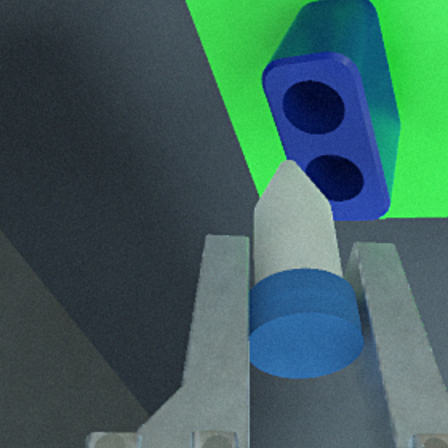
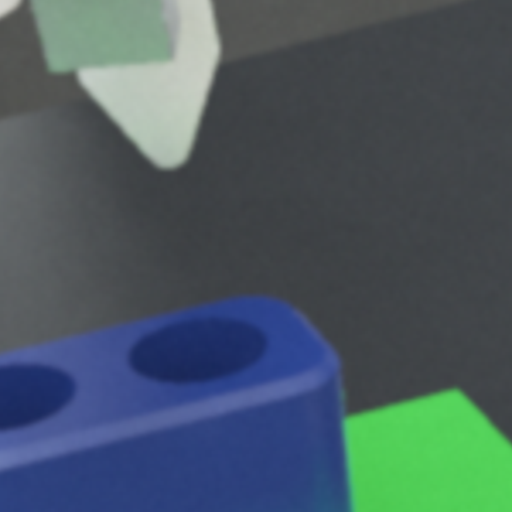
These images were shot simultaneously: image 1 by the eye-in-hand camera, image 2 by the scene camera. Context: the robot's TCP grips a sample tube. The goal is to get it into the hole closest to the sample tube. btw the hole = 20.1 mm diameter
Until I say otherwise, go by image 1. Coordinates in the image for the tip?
(288, 166)

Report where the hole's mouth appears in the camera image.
(313, 108)

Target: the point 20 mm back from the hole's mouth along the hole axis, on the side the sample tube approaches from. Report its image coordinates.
(298, 145)

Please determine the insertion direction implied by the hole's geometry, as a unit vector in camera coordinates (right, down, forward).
[0.27, -0.51, 0.82]

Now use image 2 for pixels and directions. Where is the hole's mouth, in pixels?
(197, 349)

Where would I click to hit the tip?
(170, 156)

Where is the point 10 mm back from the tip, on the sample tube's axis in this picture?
(157, 99)

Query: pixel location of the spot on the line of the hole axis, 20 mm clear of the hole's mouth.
(180, 219)

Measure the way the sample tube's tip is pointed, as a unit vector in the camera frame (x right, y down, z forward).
[0.16, 0.81, 0.56]

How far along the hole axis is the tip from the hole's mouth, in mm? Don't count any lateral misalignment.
29.2 mm

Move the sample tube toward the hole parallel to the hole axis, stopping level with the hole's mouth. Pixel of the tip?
(195, 347)

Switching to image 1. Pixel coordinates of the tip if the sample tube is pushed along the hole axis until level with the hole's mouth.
(311, 108)

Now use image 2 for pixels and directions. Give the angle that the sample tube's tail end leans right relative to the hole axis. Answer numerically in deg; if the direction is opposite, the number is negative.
-4

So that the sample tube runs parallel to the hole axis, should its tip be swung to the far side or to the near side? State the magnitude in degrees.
18° to the near side

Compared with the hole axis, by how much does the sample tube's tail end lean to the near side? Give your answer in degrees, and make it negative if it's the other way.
18
